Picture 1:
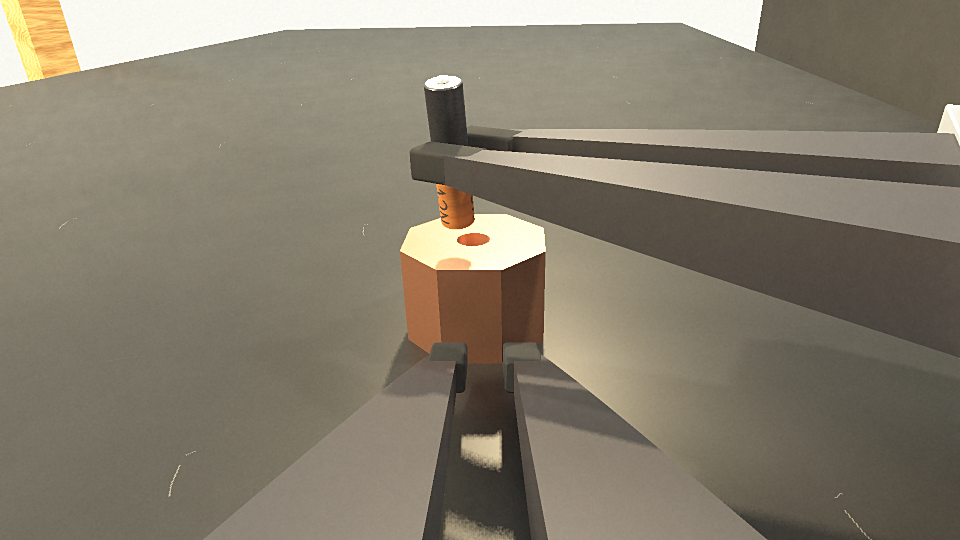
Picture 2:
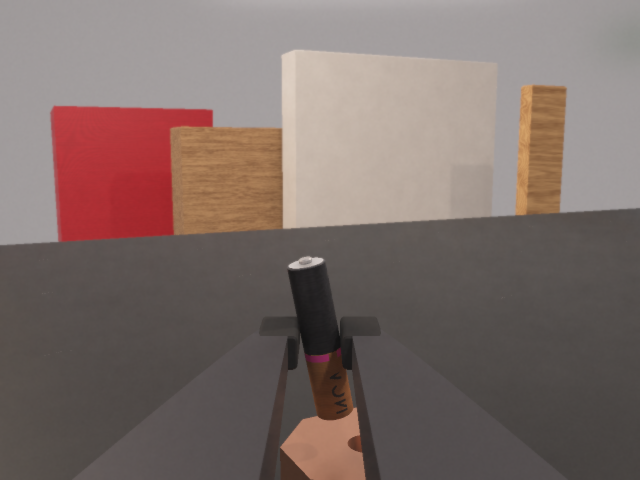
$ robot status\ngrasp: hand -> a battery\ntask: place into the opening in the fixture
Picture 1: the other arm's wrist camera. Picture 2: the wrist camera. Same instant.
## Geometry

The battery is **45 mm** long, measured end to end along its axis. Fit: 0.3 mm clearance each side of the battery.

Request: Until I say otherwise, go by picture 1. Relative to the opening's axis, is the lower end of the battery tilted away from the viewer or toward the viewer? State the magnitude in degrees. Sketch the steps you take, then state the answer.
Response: If it were straight, the battery would be seen about 69° from end-on
It's seen about 58° from end-on
Its upper end leans 69 - 58 = 11° toward the viewer, so its lower end points away from the viewer
Final answer: Away, 11°
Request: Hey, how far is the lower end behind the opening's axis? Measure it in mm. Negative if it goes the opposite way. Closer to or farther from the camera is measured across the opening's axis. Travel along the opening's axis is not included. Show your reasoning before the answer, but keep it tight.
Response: Picture 1: lower end at (458, 221), opening at (473, 239)
Picture 2: lower end at (335, 411), opening at (367, 443)
Let g be the gap along the axis, d the offset away from picture 1's camera, and s the offset to the right in picture 1
s ≈ -4.7 mm
In picture 1 it looks 5.8 mm out along the axis: 0.92 g + 0.4 d + 0.01 s = 5.8
In picture 2 it looks -9.0 mm across the axis (right is positive): 0.79 d + 0.61 s = -9.0
Solving: g = 9.7 mm, d = -7.8 mm
Final answer: -7.8
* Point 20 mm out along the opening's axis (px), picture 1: (471, 181)
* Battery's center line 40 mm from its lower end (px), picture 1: (444, 96)
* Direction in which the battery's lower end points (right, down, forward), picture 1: [0.06, 0.79, 0.60]
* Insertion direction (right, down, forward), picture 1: [0.02, 0.90, 0.44]
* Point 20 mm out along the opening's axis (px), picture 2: (367, 376)
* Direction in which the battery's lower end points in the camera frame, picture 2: [0.18, 0.96, 0.21]
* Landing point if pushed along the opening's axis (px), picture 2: (335, 444)
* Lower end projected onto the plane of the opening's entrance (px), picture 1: (459, 249)
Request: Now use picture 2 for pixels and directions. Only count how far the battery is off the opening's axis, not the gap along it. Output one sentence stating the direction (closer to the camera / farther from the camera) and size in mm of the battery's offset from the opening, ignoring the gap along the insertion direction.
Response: The battery is 0.8 mm closer to the camera.
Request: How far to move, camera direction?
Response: 0.8 mm away from the camera.
